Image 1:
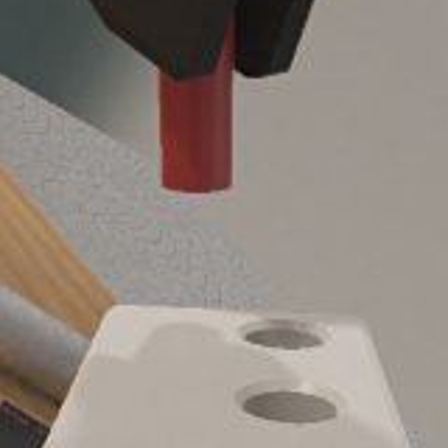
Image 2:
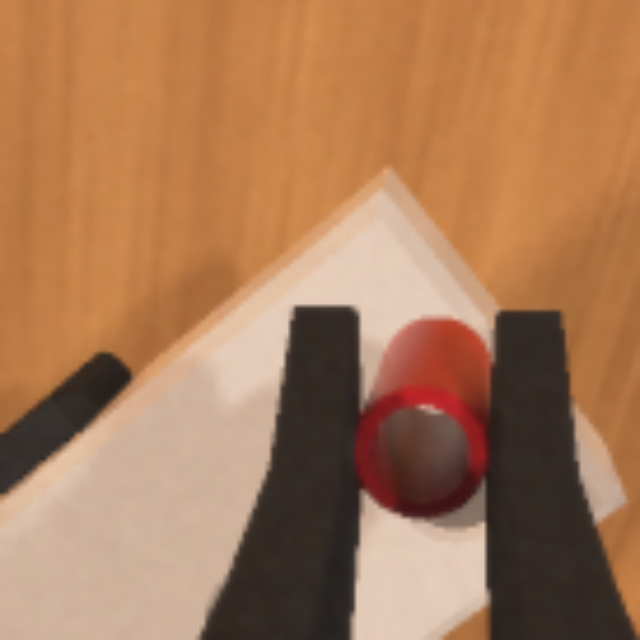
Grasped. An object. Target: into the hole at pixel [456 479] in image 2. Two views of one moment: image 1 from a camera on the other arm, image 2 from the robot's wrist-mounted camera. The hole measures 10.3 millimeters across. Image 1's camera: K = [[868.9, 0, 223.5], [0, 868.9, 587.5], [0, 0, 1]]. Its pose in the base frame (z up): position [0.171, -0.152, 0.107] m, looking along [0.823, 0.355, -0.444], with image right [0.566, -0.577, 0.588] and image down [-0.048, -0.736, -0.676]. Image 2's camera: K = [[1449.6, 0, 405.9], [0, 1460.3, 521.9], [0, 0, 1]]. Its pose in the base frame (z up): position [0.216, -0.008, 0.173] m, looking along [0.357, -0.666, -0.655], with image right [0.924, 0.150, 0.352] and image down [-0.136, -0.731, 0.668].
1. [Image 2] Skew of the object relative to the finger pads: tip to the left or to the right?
Right

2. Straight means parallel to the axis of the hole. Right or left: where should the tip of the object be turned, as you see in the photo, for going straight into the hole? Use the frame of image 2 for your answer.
left

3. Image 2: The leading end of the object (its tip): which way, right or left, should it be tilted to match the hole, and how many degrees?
Left, 3°

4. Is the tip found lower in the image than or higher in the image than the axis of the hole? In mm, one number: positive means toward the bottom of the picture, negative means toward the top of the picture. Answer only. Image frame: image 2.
-13.7

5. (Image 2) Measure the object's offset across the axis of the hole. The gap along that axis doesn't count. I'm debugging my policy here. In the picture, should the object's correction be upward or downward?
Downward
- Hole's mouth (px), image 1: (283,333)
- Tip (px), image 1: (196,185)
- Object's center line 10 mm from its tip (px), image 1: (195,93)
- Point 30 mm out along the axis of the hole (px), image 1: (304,60)
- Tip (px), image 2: (436,372)
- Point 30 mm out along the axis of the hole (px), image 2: (462,603)
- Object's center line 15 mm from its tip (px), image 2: (426,421)
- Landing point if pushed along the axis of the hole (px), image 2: (436,331)
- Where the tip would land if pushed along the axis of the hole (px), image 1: (194,313)
